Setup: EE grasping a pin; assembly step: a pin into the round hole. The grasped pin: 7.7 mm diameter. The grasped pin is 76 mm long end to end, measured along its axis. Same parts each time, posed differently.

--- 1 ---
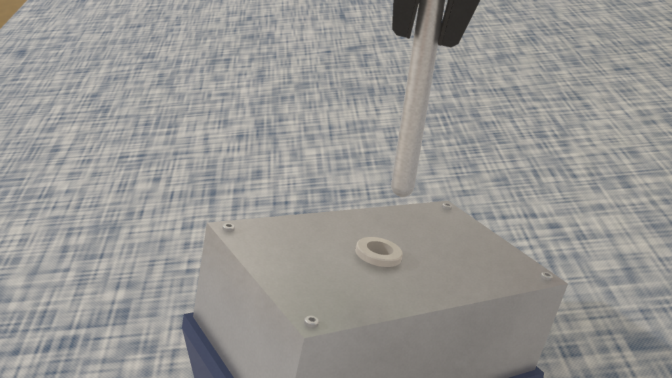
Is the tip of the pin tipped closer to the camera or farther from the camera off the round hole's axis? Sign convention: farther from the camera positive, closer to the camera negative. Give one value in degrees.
-5
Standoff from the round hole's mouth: 21.5 mm

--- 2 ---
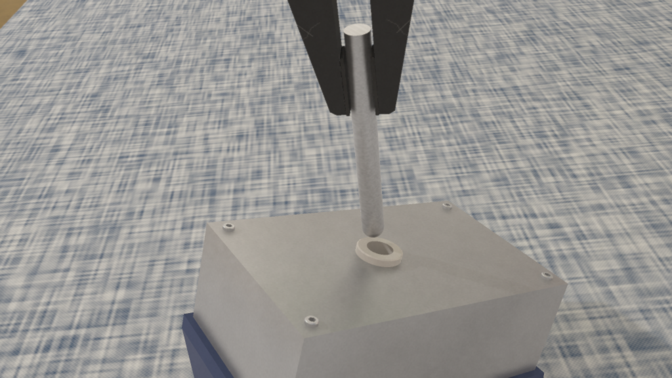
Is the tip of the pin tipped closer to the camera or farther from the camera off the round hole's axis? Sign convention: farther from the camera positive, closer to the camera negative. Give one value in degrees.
17
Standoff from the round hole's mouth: 2.4 mm

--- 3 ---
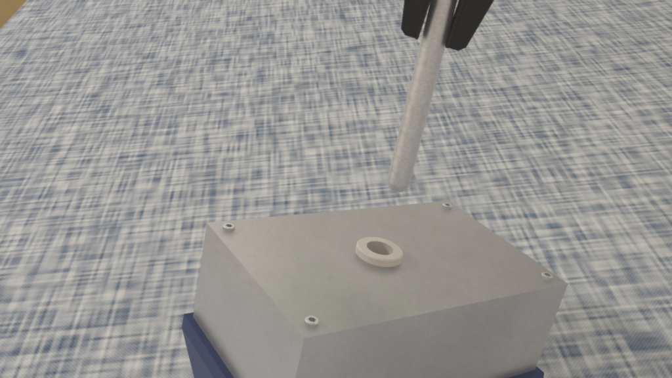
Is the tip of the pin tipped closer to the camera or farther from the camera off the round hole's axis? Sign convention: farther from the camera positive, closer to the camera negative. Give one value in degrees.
-1
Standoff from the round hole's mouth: 21.1 mm

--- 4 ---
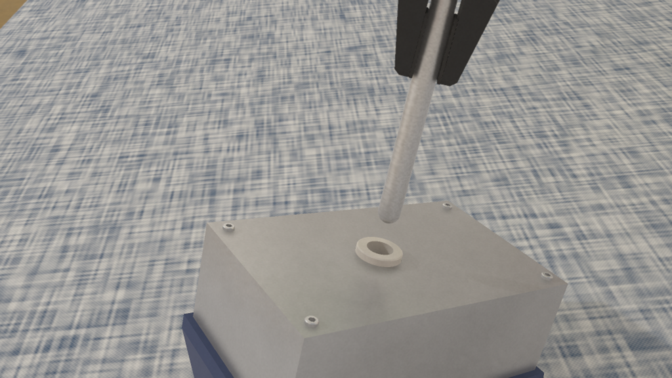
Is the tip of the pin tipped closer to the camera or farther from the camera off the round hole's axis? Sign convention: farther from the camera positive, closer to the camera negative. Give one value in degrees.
0
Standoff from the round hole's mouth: 10.0 mm

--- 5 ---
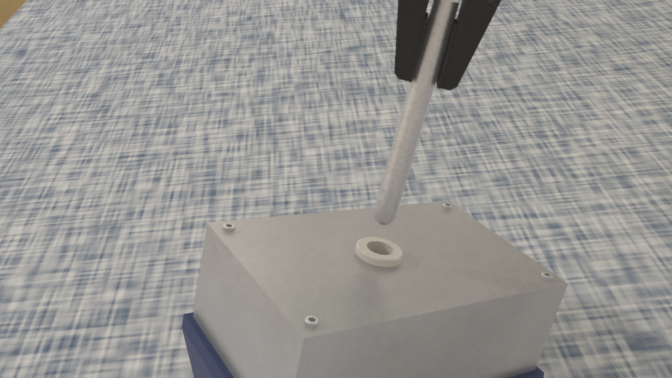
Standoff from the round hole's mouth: 8.3 mm

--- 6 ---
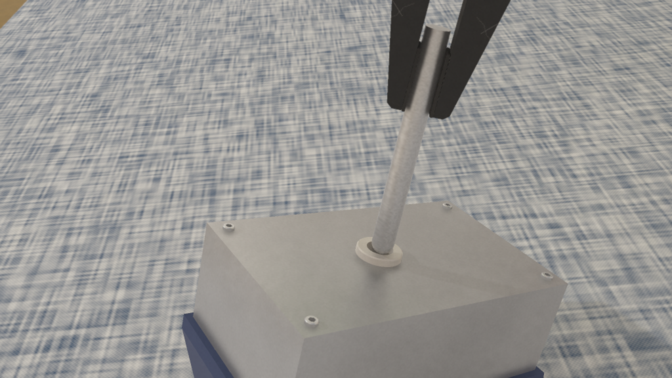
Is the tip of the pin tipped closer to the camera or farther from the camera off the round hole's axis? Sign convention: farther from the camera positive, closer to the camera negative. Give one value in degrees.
1
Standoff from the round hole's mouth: 0.5 mm

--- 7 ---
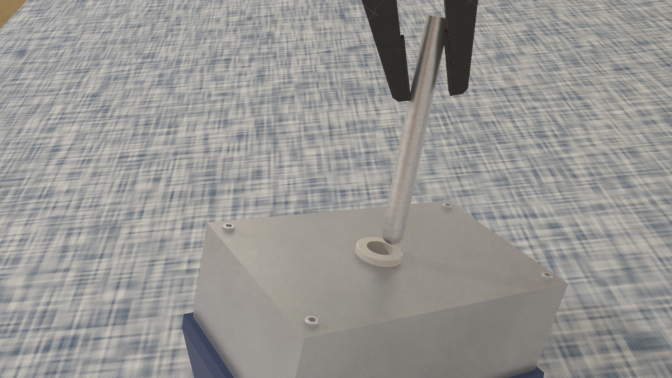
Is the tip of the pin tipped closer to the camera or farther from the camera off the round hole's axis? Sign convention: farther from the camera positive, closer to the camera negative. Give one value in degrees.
-12
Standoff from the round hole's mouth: 2.1 mm

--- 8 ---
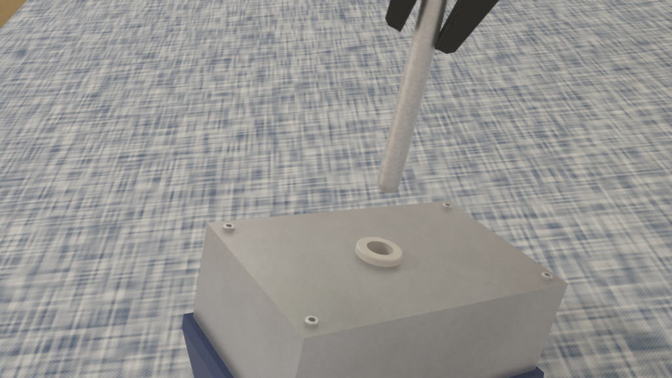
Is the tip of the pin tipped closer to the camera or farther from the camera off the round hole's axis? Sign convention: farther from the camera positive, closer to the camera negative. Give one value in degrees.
0
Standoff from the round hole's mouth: 21.5 mm
